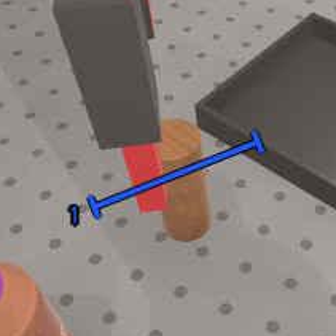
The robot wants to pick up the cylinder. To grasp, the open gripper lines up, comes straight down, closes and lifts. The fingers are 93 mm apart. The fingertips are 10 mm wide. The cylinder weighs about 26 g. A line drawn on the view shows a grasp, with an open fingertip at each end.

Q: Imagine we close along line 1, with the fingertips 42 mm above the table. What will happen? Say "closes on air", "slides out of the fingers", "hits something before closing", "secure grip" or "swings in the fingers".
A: secure grip
